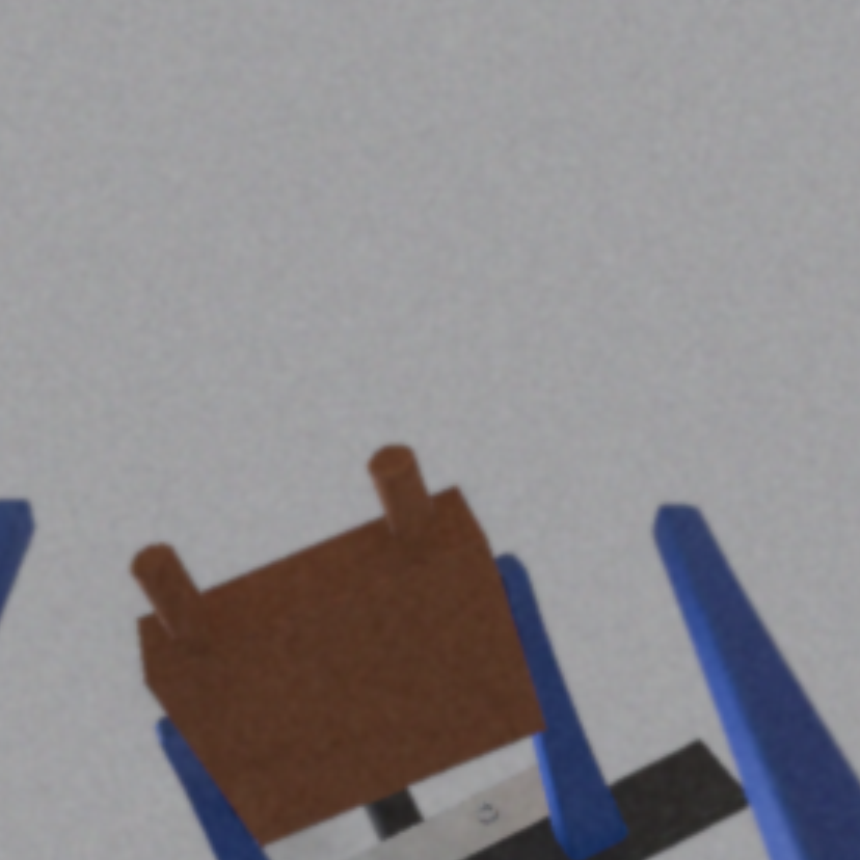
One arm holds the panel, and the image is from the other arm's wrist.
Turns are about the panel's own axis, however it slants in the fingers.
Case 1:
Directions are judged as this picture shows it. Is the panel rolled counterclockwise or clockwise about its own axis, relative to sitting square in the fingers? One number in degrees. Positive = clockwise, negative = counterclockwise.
7

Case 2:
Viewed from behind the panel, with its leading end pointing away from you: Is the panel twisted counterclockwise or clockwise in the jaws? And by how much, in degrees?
Counterclockwise, 7 degrees
